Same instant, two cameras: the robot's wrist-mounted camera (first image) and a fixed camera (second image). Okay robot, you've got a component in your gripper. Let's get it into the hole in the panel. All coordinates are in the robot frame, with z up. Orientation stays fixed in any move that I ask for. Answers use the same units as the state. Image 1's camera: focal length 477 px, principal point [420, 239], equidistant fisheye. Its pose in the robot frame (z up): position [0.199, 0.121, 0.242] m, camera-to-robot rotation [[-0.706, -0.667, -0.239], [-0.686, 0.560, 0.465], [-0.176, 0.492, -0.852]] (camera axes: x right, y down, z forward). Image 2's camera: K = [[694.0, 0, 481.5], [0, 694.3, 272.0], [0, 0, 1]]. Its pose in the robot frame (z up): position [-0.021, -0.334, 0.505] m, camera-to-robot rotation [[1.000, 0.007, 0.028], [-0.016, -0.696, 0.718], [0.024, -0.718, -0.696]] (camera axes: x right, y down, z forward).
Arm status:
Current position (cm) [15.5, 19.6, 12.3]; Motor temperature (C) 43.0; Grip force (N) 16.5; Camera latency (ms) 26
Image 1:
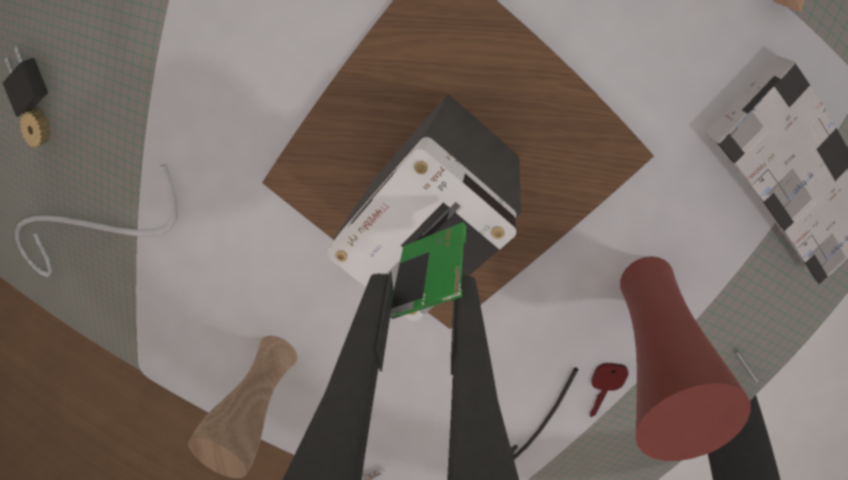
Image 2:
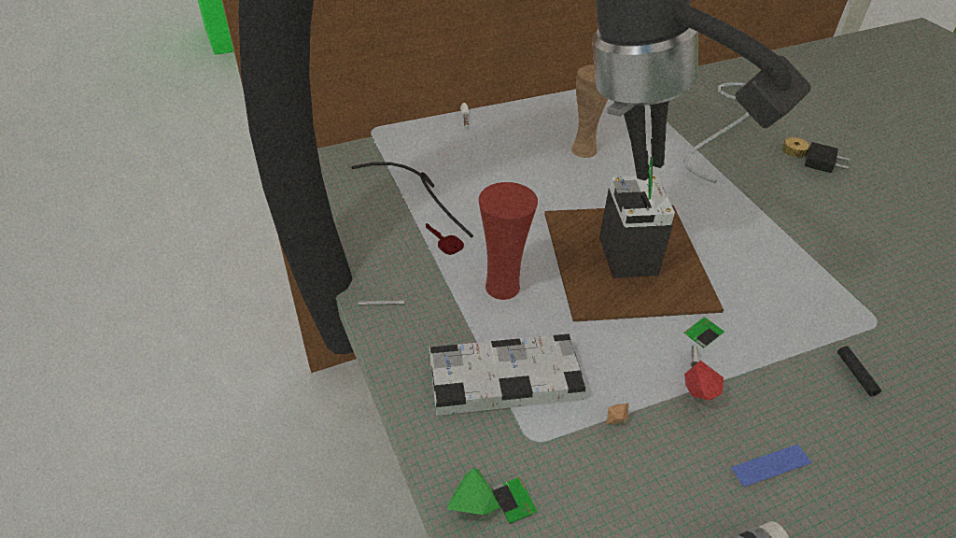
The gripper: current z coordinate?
12.3
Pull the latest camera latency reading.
26 ms
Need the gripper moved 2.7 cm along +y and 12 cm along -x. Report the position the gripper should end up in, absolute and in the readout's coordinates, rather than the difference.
[3.5, 22.3, 12.3]
